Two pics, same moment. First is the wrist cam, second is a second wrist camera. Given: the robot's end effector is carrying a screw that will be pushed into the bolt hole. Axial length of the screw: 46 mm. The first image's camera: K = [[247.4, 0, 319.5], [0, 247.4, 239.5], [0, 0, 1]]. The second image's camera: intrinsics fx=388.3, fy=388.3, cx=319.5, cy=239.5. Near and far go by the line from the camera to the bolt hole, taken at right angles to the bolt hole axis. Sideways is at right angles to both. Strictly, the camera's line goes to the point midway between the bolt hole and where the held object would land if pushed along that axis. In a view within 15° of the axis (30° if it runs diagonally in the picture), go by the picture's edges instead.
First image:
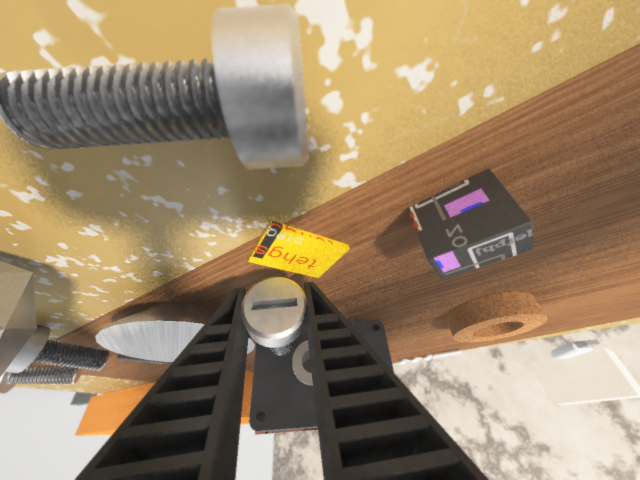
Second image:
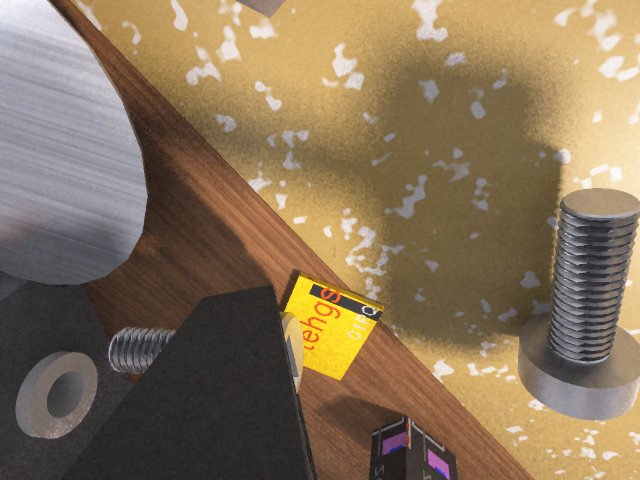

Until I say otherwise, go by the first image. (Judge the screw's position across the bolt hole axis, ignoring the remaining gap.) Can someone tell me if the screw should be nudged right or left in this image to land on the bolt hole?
It should be nudged right.
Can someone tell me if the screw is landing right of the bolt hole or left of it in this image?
It's landing left of it.
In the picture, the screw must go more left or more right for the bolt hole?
More right
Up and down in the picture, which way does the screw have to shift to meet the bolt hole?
Down
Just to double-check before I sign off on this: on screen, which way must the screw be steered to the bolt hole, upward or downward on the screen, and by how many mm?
Downward, 2.6 mm
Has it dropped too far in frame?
No
